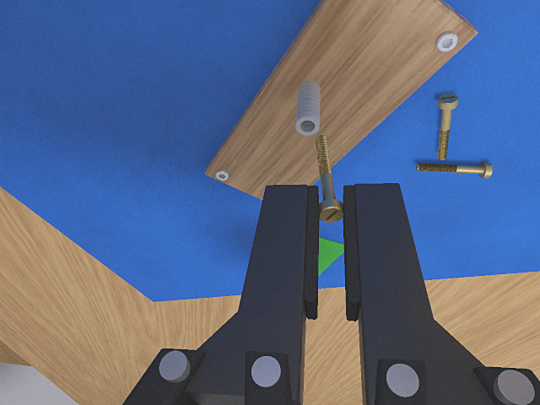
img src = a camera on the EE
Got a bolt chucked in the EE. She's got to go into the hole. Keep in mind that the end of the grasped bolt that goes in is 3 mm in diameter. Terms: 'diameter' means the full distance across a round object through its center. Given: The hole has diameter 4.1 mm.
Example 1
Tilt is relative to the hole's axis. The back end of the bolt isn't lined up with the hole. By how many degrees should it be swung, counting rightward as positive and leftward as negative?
-6°

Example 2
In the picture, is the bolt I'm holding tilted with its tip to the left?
Yes

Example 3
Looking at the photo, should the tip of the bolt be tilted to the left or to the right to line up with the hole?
To the right.

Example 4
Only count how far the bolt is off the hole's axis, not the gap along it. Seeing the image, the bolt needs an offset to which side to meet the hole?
The left

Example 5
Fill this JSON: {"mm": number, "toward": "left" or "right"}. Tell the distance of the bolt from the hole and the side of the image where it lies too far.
{"mm": 3.7, "toward": "right"}
